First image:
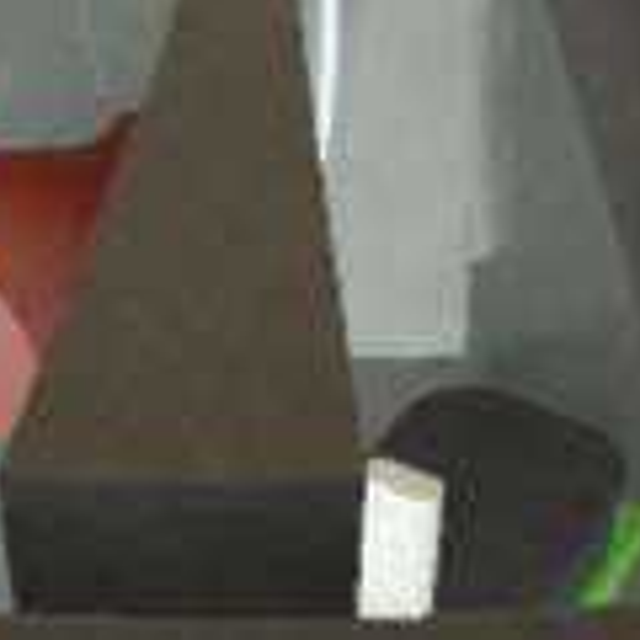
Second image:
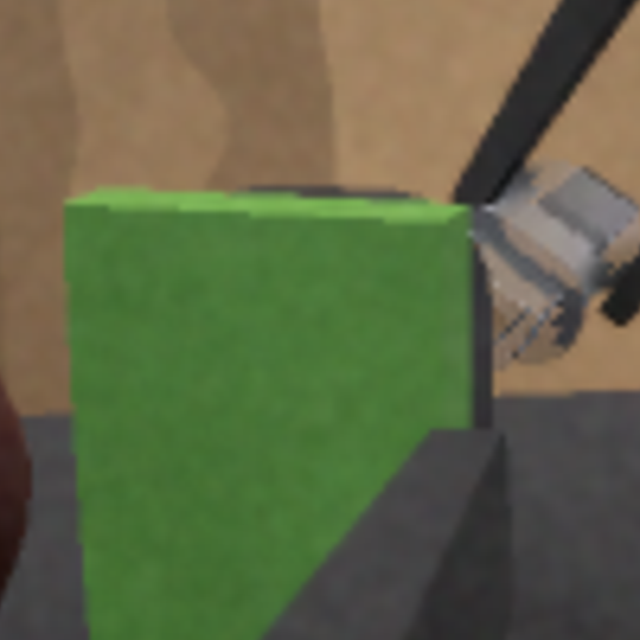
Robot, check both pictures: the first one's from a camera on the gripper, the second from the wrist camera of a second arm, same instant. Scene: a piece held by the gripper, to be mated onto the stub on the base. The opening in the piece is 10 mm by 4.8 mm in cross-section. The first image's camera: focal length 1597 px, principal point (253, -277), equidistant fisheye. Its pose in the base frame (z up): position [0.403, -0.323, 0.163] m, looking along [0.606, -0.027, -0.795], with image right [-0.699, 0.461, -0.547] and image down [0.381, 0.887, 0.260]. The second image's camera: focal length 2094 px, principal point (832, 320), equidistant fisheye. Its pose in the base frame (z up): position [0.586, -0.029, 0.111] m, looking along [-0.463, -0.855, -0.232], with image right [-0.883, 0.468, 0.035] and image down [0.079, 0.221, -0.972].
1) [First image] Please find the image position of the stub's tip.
(402, 480)

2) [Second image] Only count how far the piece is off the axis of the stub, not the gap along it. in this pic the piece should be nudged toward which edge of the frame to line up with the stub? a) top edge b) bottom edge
b

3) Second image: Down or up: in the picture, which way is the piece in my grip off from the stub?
up

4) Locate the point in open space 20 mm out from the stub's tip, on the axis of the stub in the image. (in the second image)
(487, 324)

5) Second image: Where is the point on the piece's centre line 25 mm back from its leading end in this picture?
(521, 270)

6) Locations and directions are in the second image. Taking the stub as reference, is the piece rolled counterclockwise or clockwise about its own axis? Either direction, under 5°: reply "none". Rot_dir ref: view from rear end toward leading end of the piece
counterclockwise

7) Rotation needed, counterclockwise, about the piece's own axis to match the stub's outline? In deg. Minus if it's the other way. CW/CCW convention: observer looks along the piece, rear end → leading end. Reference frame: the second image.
-34

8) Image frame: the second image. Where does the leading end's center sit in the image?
(473, 312)

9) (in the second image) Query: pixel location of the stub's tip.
(442, 365)

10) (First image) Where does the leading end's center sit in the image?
(390, 329)

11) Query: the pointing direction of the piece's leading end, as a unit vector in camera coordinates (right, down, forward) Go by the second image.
[-0.09, 0.23, -0.97]

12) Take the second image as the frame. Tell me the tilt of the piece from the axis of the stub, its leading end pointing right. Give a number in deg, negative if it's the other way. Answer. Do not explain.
0

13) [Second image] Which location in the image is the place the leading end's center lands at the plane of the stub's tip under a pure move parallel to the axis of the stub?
(423, 355)

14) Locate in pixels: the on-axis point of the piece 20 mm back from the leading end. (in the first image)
(398, 166)

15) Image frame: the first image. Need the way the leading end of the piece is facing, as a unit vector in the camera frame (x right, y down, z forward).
[0.00, 0.95, 0.31]

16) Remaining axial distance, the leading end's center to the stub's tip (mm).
21.6 mm

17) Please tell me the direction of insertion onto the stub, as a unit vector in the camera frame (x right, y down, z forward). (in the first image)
[0.00, 0.95, 0.31]

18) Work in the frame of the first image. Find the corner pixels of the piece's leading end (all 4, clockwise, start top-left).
(316, 303), (456, 299), (466, 356), (320, 360)

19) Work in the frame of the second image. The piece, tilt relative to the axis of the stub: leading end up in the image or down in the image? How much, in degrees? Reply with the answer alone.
0°

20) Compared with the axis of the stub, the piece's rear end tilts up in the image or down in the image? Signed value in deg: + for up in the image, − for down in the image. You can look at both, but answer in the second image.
0

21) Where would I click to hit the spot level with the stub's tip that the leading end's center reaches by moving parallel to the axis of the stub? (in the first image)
(380, 479)

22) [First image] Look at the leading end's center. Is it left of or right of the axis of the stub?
left

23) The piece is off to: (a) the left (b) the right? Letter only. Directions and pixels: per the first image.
a
